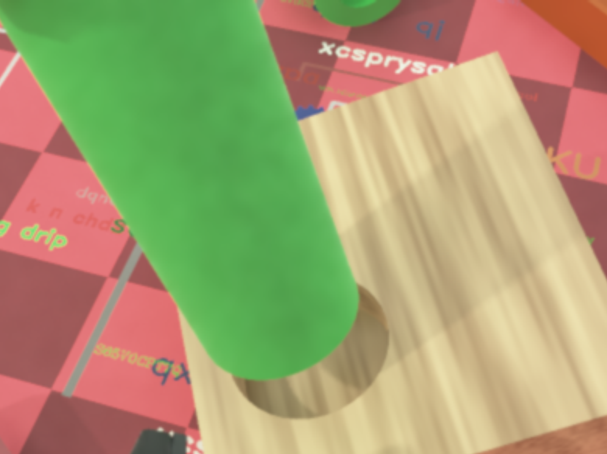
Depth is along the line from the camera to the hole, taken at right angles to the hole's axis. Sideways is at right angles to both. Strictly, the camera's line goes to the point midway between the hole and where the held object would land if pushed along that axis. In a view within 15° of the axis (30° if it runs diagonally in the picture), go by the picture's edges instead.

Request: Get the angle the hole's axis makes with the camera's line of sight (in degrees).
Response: 31
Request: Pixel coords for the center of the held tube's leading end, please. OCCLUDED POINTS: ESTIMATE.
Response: (278, 311)
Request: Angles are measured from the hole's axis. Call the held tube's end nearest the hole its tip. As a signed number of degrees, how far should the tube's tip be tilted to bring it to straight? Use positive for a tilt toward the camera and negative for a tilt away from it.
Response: -8°
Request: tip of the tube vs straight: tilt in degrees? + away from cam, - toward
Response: -8°
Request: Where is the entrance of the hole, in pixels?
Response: (307, 343)
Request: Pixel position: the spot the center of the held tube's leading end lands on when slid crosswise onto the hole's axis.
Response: (293, 315)
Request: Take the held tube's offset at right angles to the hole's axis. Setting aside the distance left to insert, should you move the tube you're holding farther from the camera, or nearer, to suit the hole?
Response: Nearer
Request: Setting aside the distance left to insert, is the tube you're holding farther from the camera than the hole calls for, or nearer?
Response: Farther
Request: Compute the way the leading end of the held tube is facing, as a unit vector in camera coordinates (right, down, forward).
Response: [0.29, 0.55, 0.78]
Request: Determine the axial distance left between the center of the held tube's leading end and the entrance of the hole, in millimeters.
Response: 12.3
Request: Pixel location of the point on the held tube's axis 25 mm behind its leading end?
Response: (237, 228)
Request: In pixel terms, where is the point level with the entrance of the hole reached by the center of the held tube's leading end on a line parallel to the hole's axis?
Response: (292, 339)
